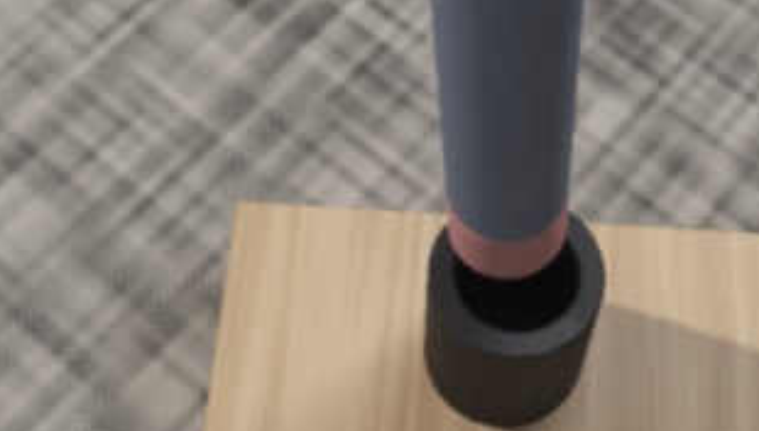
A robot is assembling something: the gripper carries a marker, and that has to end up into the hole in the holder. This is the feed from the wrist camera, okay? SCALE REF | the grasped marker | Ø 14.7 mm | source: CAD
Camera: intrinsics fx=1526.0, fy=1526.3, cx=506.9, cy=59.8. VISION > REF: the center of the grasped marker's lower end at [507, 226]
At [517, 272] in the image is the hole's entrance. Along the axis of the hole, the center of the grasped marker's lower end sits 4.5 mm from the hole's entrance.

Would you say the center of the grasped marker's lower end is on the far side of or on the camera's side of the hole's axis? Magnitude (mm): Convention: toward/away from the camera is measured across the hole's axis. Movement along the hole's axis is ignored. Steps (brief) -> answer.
Leading end at [507, 226], hole at [517, 272]
Gap along the axis ≈ 4.5 mm
Pushed straight in, it lands at [505, 241]
Its miss has a component of 28.8 px away from the camera
Scale that way ≈ 7.28 px/mm
Offset = 28.8 / 7.28 = 4.0 mm
=> 4.0 mm to the far side
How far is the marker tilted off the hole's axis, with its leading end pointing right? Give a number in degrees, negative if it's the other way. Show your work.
Leading end at [507, 226]
30 mm back along its center line: [507, 110]
If it were straight, that would be at [524, 110]
The difference has a component of 17.0 px left
At about 9.26 px/mm, that's 17.0 / 9.26 = 1.8 mm
Its back end leans asin(1.8 / 30) = 3° that way, so its leading end points right
=> 3
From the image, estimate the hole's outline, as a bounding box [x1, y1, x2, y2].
[457, 218, 576, 329]
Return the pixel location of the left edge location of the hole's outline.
[457, 263]
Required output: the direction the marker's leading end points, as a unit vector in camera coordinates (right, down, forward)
[0.00, 0.51, 0.86]
